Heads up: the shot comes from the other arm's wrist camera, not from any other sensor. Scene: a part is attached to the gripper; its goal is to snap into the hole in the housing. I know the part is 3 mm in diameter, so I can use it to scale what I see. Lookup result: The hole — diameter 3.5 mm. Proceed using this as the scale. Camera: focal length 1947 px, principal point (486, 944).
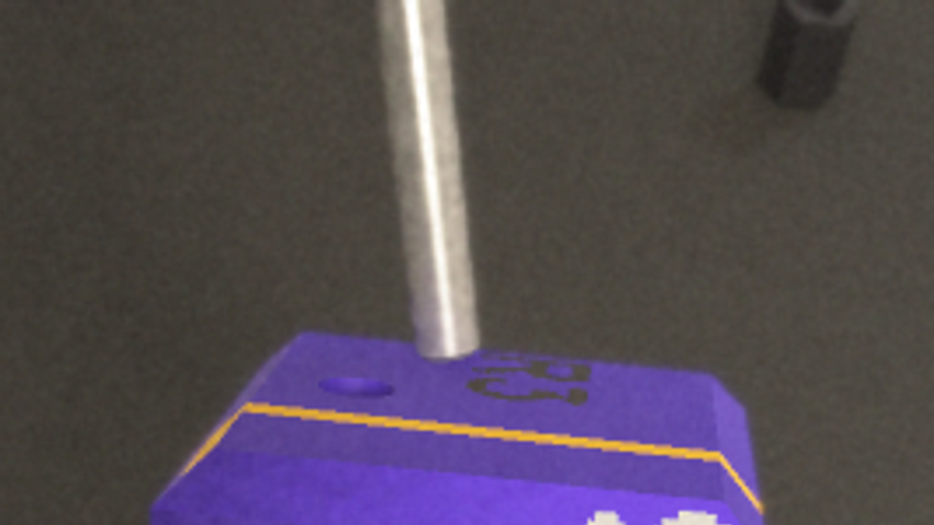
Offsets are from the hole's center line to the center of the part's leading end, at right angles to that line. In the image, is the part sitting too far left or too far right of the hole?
Right

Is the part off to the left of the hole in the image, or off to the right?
It's off to the right.

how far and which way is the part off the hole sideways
4.1 mm right

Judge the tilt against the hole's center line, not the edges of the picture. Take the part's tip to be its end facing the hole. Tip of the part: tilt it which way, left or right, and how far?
11° to the left

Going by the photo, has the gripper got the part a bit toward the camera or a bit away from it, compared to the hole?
A bit away from the camera, 6.1 mm.

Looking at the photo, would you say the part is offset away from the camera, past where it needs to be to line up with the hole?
Yes
